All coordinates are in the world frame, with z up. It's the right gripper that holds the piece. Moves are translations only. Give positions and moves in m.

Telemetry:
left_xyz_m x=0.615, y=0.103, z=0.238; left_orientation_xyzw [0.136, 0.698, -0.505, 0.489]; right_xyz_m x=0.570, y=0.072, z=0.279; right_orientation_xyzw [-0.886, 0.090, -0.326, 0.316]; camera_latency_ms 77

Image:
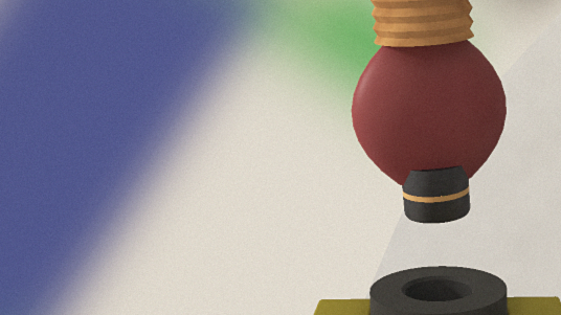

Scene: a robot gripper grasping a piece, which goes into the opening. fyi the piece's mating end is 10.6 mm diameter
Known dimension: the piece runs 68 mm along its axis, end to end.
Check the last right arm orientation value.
[-0.886, 0.090, -0.326, 0.316]
